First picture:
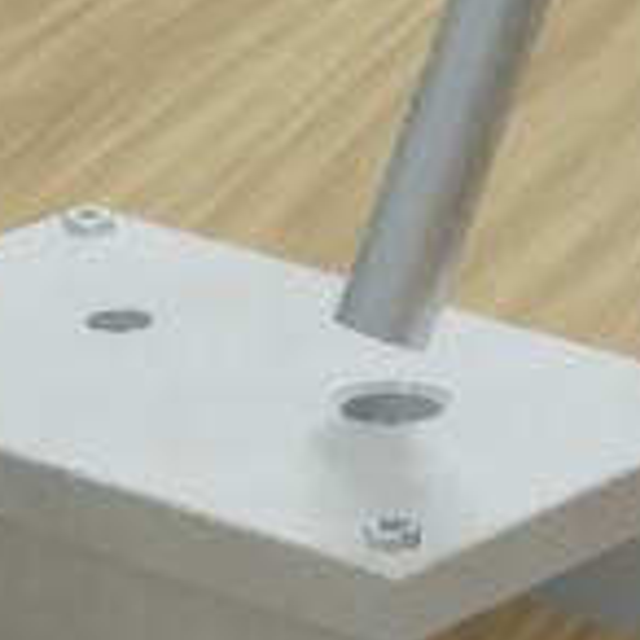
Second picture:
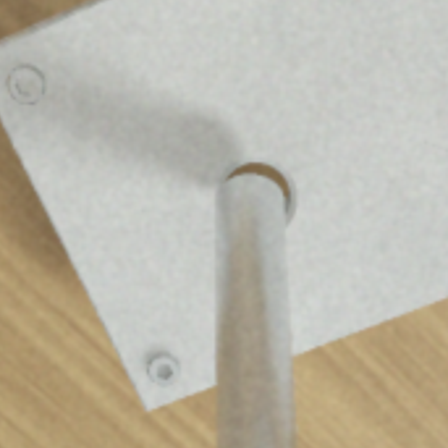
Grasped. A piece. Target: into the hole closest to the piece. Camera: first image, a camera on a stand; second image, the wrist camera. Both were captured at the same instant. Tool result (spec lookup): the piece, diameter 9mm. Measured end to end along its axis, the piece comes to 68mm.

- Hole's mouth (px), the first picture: (391, 401)
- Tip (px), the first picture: (379, 334)
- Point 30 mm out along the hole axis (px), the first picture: (388, 88)
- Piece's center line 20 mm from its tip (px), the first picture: (453, 127)
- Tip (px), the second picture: (249, 202)
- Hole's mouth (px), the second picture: (255, 199)
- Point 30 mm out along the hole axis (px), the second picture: (255, 273)
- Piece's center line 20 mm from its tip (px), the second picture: (252, 311)
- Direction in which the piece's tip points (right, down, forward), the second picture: [-0.02, -0.81, 0.58]
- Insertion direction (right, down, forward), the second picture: [0.00, -0.51, 0.86]
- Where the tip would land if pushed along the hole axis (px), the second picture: (249, 187)
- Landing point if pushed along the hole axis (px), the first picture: (380, 407)

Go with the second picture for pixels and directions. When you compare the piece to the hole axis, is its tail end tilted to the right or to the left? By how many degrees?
2 degrees right

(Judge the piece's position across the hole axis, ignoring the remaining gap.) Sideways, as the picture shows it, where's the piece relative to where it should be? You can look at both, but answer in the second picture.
Too far left

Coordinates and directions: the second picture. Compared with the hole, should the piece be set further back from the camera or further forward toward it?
Further back

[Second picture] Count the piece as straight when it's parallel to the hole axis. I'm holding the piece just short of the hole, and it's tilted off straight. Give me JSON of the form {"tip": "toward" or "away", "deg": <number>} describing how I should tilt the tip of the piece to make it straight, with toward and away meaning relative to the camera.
{"tip": "away", "deg": 23}

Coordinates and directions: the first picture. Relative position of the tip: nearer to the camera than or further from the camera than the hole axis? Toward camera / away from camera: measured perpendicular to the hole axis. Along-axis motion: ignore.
Nearer
